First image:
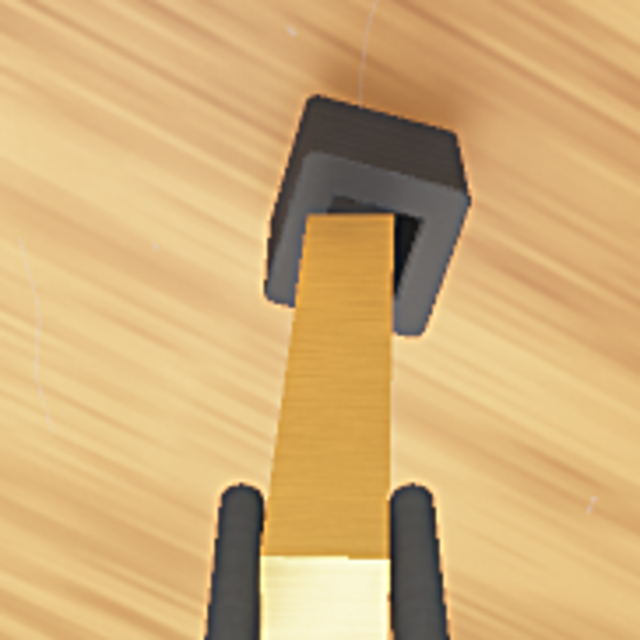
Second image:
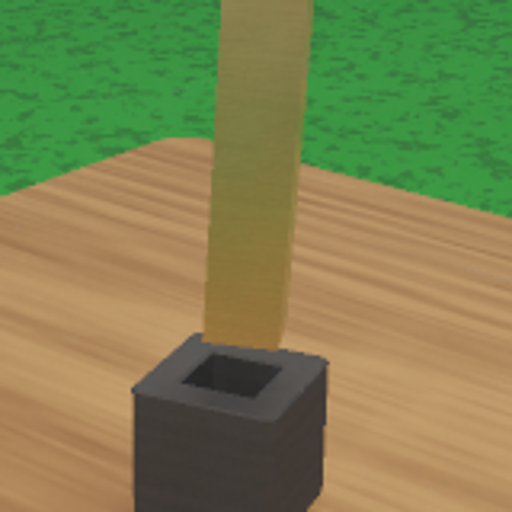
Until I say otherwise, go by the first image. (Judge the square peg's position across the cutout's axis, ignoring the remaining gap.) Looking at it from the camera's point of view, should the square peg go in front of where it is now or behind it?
behind
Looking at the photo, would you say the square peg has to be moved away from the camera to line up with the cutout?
Yes
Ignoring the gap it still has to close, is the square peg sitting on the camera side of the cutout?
Yes
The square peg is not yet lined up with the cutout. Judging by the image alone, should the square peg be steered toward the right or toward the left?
Toward the right
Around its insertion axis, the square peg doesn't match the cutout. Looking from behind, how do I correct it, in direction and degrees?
Clockwise by 16.0°
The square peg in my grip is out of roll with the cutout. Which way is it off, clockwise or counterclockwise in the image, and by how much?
Counterclockwise, by 16.0°.
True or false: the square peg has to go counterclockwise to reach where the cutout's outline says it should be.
False.
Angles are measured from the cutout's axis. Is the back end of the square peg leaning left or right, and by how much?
Left, 2.5°
